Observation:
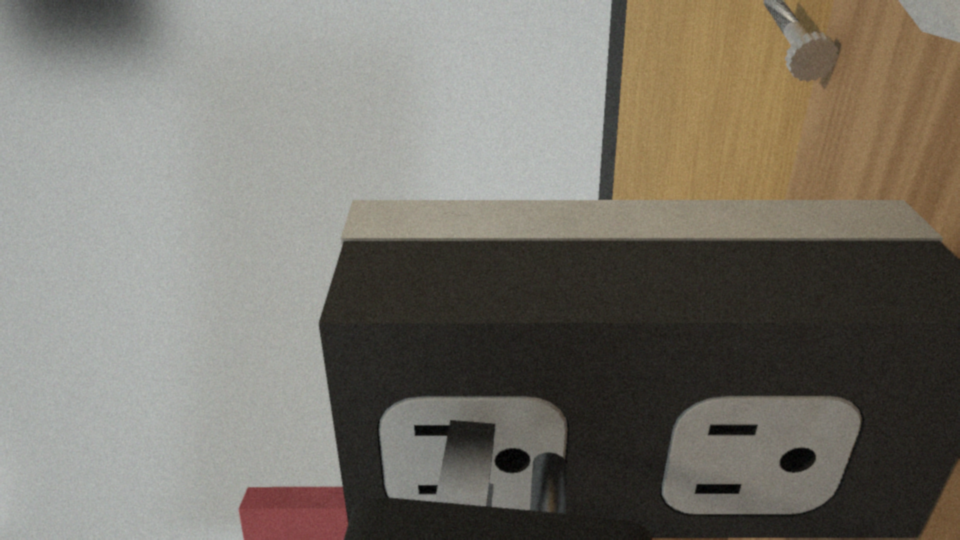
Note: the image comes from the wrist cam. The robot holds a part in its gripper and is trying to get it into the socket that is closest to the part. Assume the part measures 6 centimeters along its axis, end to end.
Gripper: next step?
Tilt the part's tail end 6 deg right and 2 deg toward the camera, pivoting on its tip. Shift the part 5 mm left and 5 mm away from the camera. Then push it straight in.
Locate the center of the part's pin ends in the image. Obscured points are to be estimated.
[508, 457]
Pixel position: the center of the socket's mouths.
[473, 460]
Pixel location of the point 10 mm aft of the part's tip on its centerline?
[503, 516]
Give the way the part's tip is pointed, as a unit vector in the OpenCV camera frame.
[0.10, -0.57, 0.81]
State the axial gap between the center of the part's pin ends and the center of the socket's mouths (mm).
4 mm
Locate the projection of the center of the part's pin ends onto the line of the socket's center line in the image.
[473, 480]
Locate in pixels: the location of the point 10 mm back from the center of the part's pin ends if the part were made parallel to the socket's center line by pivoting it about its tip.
[510, 514]
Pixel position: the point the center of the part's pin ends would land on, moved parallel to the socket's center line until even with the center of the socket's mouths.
[507, 438]
